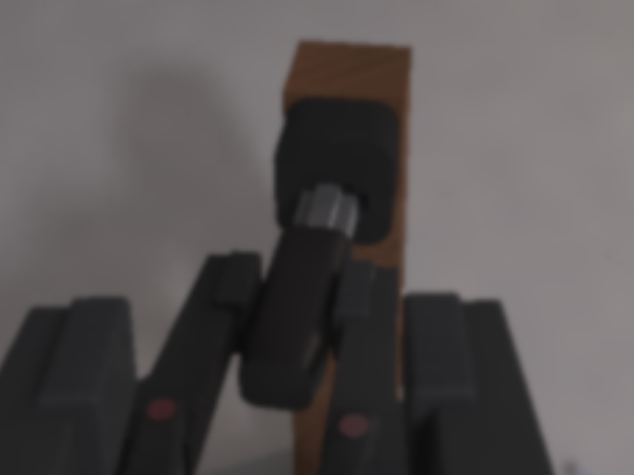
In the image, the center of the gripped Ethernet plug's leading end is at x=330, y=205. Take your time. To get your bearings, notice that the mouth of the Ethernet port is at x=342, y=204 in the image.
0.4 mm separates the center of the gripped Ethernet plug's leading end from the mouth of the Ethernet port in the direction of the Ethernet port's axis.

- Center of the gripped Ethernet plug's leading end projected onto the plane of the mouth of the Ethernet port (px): x=330, y=203
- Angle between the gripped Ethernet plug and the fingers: 4°
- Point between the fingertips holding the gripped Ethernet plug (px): x=303, y=279
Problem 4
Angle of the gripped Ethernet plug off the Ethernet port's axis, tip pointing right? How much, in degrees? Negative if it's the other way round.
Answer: 3
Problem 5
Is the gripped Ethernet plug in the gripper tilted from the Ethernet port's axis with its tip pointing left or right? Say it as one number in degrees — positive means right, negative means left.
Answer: 3
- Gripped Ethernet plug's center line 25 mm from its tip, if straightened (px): x=312, y=283
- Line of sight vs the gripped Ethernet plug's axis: 39°
